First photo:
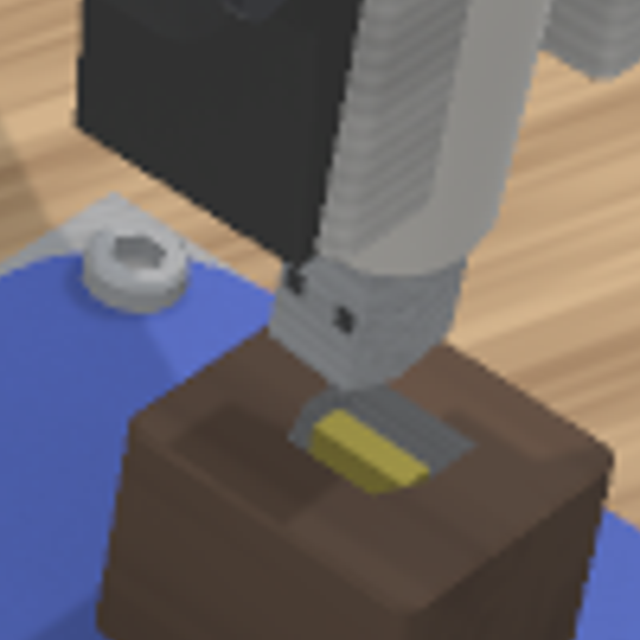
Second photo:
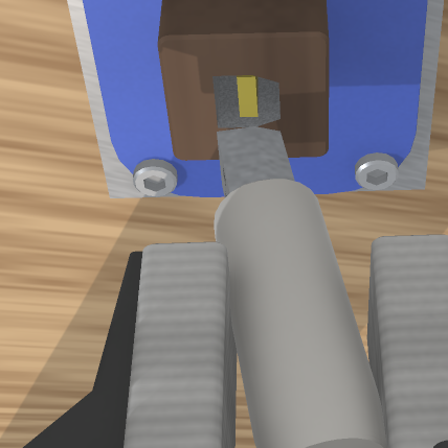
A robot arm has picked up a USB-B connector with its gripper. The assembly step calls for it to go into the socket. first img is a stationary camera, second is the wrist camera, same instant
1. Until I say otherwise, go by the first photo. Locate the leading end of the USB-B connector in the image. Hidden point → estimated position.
(349, 329)

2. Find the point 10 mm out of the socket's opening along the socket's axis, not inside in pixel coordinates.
(401, 295)

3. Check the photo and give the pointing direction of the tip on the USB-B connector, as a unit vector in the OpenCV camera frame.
[-0.08, 0.69, 0.72]

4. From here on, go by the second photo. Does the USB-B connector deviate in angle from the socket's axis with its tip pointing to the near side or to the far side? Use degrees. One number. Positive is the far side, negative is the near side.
8

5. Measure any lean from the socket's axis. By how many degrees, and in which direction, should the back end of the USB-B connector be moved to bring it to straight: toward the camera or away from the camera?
8°, away from the camera

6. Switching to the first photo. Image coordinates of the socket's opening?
(373, 436)

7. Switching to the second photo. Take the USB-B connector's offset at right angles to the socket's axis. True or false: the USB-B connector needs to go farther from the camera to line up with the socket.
False

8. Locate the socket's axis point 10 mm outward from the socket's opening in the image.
(246, 162)

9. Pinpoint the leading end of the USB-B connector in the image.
(250, 153)

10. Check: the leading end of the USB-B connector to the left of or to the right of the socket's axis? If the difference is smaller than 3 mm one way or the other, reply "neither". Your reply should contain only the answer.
neither

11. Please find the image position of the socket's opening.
(247, 101)

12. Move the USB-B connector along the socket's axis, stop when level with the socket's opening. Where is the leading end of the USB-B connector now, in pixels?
(250, 118)

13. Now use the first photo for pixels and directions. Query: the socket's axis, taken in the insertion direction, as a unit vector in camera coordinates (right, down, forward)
[-0.11, 0.82, 0.56]

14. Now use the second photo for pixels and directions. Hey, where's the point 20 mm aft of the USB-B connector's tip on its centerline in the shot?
(279, 270)

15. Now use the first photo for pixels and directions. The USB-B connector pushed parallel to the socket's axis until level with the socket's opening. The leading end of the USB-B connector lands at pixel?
(333, 413)

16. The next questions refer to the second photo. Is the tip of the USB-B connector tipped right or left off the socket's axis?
Left

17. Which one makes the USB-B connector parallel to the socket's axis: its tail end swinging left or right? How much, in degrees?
9° left

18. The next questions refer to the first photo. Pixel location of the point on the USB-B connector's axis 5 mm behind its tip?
(362, 271)

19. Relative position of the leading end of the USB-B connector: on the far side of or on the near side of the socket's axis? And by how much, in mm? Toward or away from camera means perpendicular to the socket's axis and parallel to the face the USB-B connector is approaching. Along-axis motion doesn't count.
1 mm to the far side
